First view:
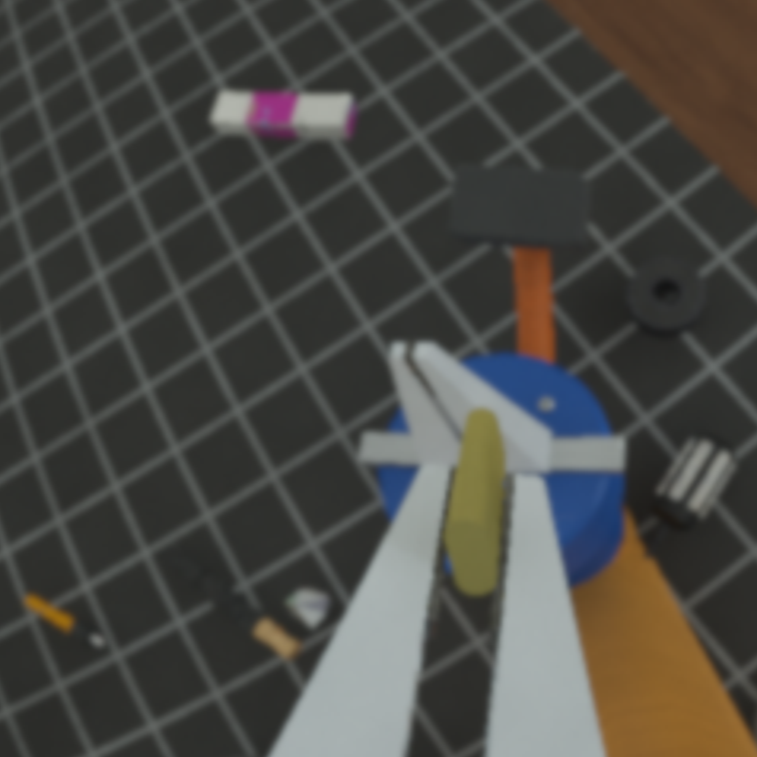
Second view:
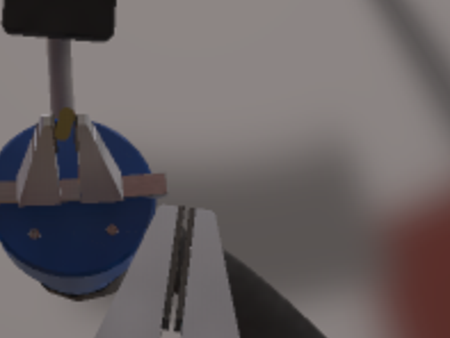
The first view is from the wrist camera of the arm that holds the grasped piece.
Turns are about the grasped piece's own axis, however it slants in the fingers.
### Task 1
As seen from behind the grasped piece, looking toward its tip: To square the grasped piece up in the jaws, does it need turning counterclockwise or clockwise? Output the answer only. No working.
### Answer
clockwise
